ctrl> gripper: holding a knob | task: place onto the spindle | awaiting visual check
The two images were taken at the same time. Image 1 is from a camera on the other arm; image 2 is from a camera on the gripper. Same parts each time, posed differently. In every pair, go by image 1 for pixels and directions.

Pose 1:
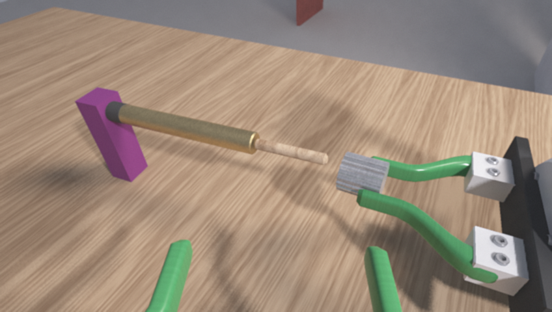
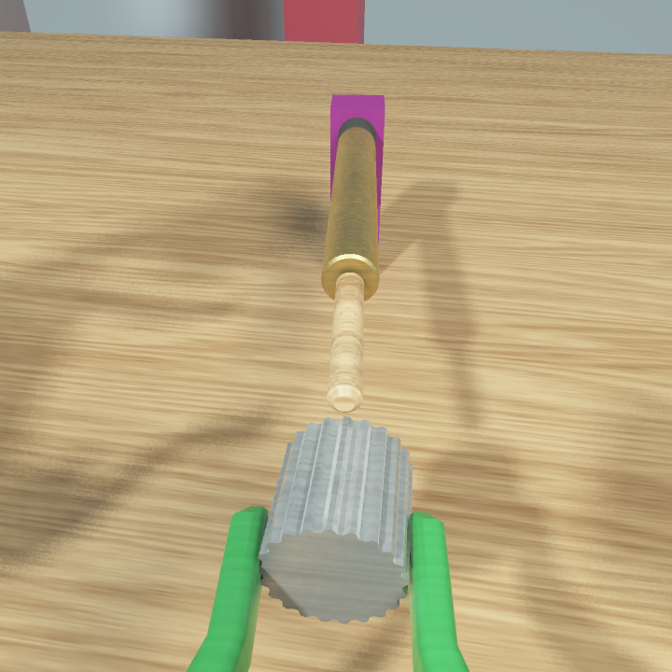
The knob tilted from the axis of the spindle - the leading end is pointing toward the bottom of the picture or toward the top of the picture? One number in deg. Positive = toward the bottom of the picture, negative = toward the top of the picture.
-3.1
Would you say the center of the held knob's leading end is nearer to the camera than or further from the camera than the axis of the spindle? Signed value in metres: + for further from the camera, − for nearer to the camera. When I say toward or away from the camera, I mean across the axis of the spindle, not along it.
0.0042
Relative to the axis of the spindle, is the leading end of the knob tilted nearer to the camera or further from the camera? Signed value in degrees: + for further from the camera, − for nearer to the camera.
3.3
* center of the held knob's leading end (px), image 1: (342, 170)
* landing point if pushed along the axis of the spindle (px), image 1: (327, 167)

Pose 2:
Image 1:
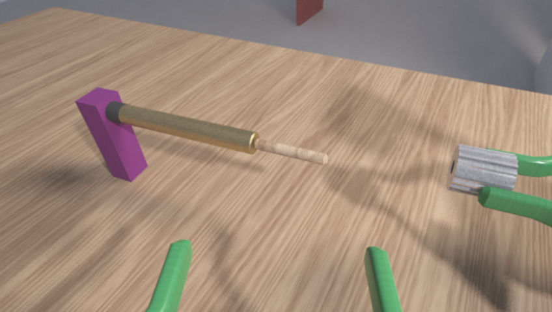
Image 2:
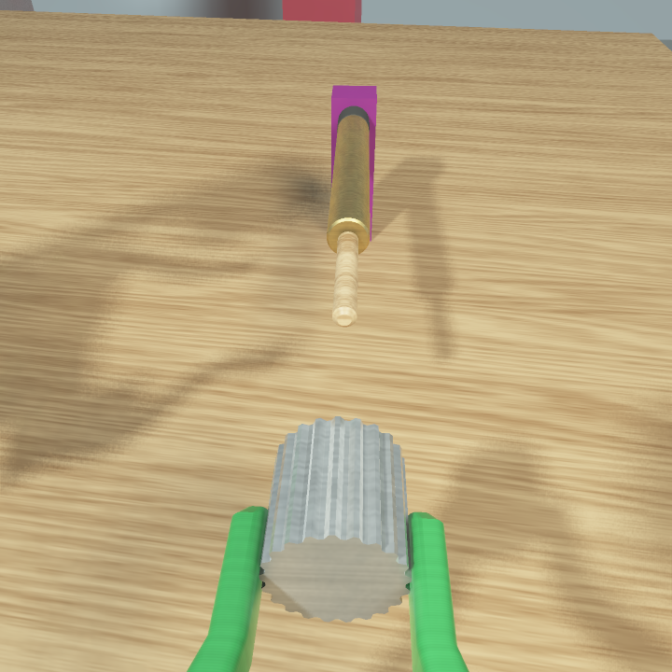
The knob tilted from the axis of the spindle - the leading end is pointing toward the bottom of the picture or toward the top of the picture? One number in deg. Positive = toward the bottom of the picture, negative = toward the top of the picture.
0.0
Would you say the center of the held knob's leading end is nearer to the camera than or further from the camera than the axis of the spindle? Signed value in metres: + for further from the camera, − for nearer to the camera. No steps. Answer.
-0.0066
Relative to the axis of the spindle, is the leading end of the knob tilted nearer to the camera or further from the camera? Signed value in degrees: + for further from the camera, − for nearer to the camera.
0.0
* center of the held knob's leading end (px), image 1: (452, 167)
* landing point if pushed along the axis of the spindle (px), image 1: (328, 141)

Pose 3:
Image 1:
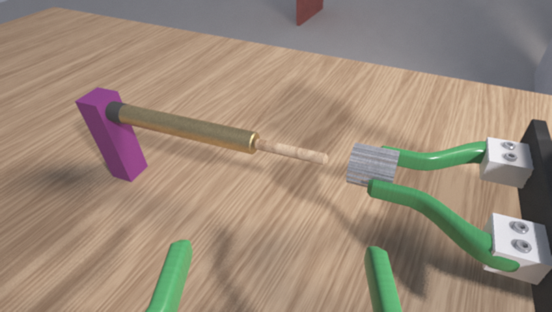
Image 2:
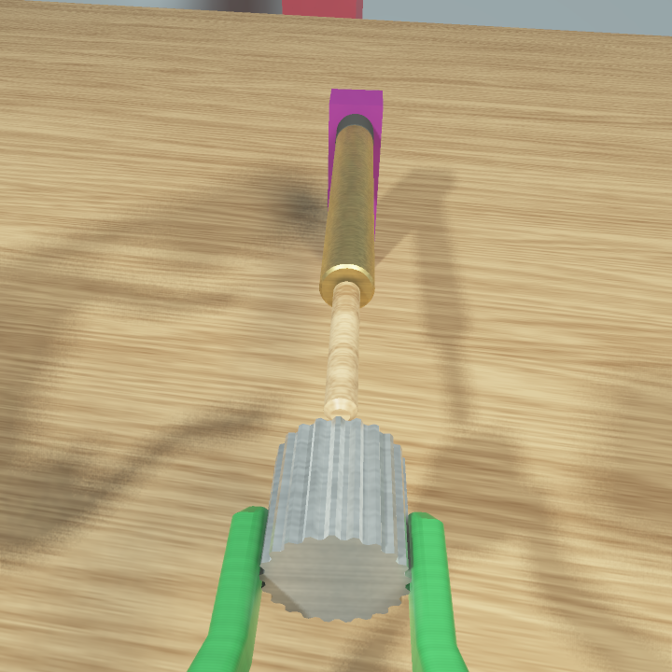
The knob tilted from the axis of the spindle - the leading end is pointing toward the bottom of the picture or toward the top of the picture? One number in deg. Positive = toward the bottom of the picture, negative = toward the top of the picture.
0.0
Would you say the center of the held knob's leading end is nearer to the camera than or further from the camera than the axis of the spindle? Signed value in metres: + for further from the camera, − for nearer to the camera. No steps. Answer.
-0.0007
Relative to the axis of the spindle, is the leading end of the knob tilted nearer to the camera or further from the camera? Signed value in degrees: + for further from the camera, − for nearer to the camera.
0.0
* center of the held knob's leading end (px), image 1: (351, 162)
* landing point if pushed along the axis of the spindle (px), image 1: (327, 157)

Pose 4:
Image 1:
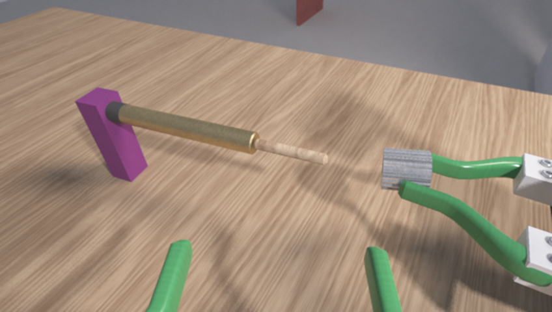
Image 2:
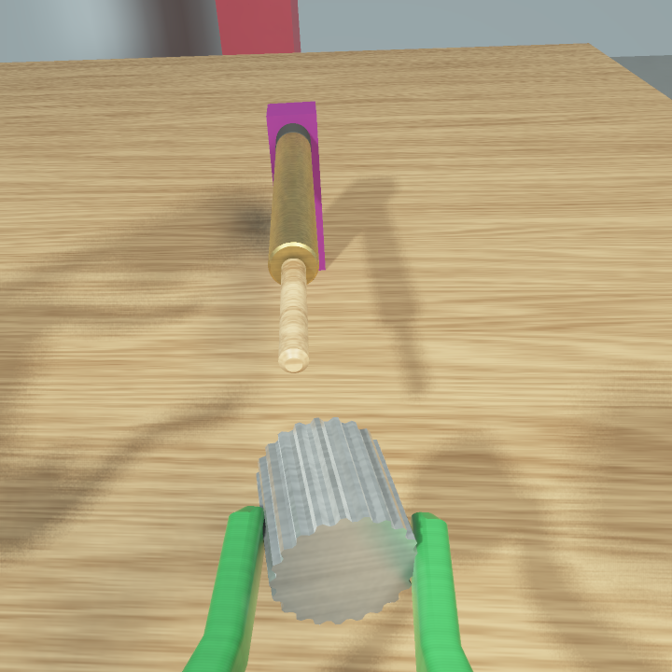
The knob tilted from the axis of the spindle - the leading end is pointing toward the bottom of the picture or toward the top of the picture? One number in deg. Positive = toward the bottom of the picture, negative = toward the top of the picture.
8.0
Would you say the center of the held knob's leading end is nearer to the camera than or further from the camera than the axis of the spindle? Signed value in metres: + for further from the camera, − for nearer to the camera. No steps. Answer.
0.0035
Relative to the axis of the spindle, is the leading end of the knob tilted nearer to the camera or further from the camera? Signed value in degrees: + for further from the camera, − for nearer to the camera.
-3.3
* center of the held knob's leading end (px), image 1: (382, 168)
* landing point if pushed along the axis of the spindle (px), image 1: (329, 156)
